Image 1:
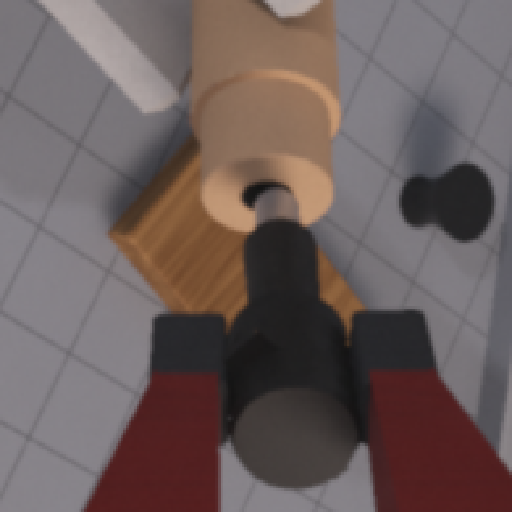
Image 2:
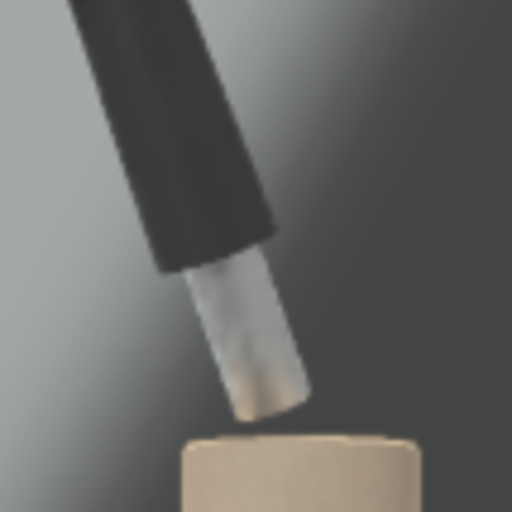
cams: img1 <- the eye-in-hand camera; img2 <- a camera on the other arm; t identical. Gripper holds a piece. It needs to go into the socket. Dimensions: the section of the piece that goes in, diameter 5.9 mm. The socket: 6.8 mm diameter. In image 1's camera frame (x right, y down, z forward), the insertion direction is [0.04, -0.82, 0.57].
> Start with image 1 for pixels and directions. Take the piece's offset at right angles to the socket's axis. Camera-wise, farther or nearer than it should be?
Nearer
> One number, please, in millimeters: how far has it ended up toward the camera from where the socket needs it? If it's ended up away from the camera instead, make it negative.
+1.7 mm
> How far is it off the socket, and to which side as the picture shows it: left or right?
1.2 mm to the right
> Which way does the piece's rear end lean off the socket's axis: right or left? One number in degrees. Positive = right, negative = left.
1.3
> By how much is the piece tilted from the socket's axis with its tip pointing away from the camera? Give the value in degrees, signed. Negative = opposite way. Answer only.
27.2
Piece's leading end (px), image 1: (276, 207)
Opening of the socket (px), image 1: (267, 197)
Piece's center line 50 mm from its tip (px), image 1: (293, 419)
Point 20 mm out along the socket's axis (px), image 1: (269, 322)
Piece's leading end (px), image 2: (274, 405)
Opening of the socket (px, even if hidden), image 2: (301, 446)
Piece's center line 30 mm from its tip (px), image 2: (135, 21)
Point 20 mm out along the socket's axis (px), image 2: (301, 182)
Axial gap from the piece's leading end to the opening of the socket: 3.0 mm
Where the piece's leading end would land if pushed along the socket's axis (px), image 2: (274, 445)
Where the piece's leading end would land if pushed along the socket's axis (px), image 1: (276, 189)
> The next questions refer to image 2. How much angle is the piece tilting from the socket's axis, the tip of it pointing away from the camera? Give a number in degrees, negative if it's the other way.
19.5
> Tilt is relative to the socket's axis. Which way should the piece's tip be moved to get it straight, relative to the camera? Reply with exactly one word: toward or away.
toward
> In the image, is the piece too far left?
Yes
